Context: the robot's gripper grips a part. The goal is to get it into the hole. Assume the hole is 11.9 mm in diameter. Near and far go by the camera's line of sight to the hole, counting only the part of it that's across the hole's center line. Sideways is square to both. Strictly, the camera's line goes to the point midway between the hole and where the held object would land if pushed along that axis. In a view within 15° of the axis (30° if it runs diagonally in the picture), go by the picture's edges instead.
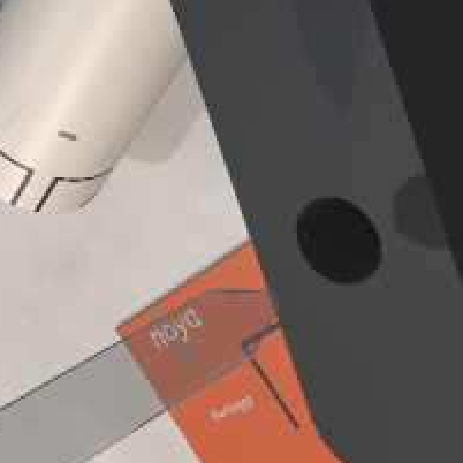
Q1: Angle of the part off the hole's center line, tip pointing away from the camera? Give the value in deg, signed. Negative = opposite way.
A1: -6
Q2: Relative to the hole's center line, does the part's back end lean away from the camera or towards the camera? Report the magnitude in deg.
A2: Away, 6 deg
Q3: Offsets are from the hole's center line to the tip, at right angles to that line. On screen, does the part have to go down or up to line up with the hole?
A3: Up
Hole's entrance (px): (337, 240)
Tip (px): (272, 298)
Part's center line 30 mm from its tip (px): (90, 406)
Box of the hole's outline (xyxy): [296, 196, 381, 284]
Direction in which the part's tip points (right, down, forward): [0.79, -0.32, 0.52]
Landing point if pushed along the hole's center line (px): (342, 252)
